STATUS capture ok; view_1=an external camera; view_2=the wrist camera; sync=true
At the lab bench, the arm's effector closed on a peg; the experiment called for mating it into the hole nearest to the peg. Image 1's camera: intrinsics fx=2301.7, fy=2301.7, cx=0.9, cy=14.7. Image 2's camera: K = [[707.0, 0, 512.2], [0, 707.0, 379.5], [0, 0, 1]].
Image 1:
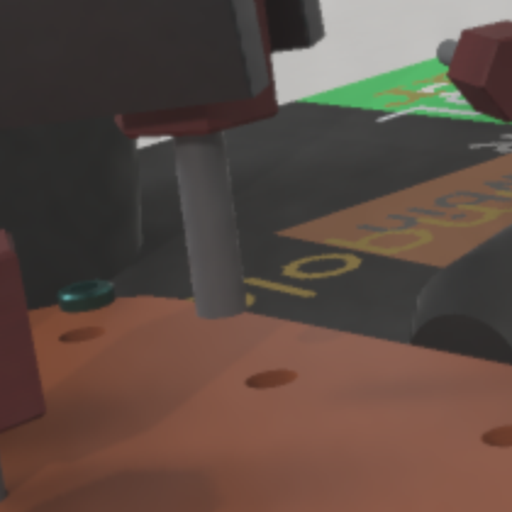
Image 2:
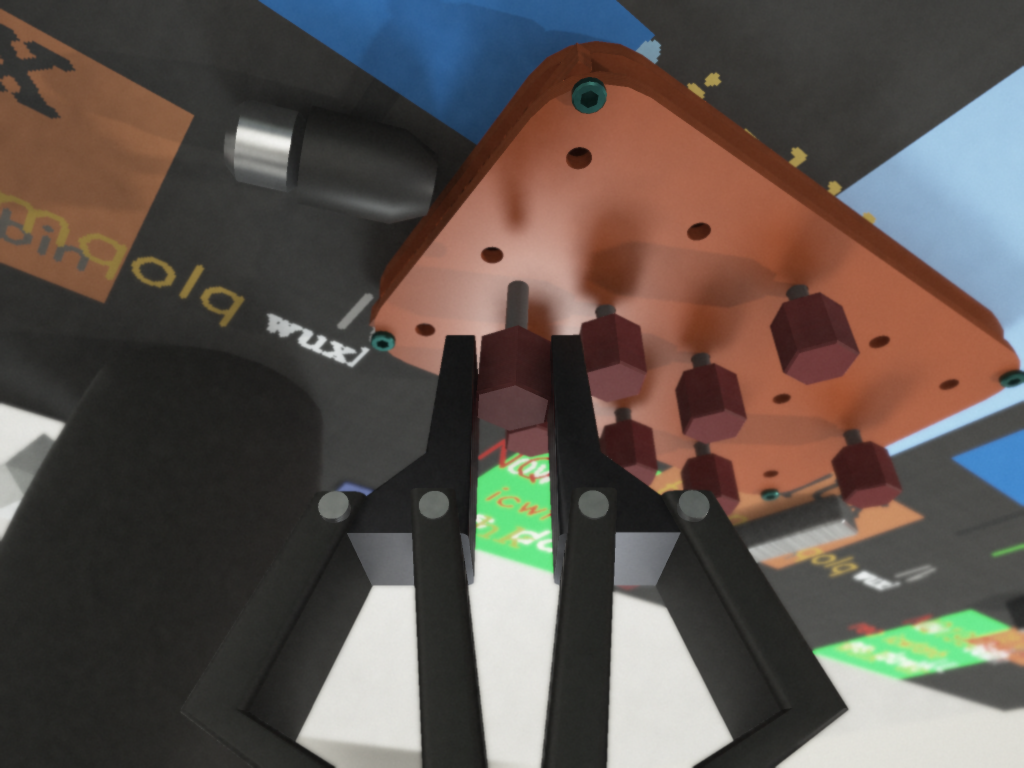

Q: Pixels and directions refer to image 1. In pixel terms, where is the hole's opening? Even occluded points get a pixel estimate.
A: (271, 379)
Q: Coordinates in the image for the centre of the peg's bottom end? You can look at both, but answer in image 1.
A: (222, 311)
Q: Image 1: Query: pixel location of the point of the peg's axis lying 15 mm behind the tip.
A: (199, 145)
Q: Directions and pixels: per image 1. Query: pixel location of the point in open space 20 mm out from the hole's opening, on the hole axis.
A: (234, 166)
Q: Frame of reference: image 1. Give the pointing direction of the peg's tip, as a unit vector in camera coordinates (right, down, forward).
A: [0.14, 0.98, 0.11]
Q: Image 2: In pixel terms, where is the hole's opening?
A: (492, 255)
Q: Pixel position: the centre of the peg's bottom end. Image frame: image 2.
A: (518, 288)
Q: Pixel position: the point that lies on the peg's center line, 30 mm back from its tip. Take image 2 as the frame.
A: (512, 402)
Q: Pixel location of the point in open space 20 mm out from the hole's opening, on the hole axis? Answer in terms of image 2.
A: (490, 325)
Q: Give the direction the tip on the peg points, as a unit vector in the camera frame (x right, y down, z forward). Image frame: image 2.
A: [0.04, -0.79, 0.62]
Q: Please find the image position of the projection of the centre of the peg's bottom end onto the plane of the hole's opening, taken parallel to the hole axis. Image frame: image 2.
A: (518, 260)
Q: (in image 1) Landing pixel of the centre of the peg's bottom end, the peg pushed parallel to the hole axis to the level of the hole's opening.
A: (237, 401)
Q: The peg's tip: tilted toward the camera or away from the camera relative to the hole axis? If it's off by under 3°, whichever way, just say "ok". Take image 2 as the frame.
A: ok
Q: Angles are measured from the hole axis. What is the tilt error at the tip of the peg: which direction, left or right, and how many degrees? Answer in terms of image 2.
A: Right, 2°
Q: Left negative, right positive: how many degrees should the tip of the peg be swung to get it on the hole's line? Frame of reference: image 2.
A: -2°
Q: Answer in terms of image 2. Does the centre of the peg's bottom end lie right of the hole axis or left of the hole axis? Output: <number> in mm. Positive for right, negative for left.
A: 5.6
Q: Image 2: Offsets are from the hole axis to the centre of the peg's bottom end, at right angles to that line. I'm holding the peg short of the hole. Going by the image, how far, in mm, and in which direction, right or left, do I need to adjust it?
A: 5.6 mm, left
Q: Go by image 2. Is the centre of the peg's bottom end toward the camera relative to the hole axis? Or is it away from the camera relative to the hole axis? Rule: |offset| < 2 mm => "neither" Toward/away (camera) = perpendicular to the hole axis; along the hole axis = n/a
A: neither
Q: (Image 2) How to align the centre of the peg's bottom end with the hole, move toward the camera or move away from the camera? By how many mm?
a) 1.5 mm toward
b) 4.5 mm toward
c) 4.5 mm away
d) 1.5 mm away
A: a
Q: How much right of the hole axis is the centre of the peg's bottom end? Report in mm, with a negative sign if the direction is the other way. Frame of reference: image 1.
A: -3.3
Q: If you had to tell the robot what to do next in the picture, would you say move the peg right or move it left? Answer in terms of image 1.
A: I'd say move it right.
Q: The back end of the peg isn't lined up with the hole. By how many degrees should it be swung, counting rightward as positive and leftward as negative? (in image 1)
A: -2°
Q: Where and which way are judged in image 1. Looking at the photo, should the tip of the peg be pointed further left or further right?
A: It should be pointed further right.
